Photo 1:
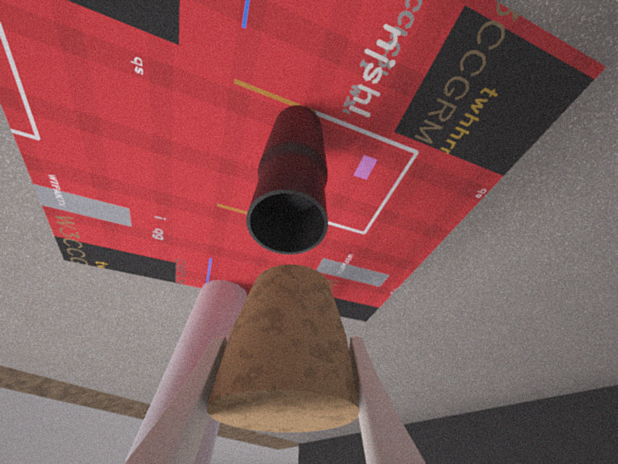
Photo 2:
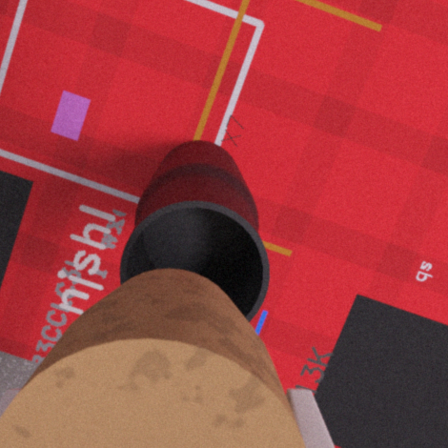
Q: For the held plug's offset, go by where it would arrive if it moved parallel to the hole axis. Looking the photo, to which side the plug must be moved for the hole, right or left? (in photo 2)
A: Right
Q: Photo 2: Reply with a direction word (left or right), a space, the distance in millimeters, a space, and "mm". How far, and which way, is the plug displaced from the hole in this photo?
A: left 3.8 mm
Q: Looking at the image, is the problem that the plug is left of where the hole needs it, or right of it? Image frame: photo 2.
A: It's left of it.
